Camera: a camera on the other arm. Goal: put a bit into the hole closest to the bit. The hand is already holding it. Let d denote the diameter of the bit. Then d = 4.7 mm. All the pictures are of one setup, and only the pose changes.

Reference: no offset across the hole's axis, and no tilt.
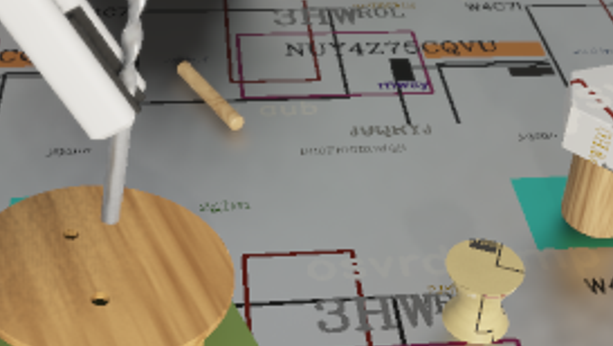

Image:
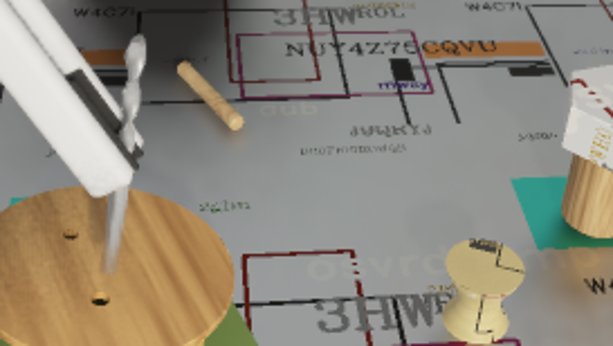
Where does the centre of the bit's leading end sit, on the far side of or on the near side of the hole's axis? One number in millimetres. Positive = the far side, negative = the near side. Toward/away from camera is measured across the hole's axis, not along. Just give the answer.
0.2
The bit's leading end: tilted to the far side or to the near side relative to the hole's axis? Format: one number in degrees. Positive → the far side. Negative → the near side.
0
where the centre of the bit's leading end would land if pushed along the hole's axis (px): (105, 299)
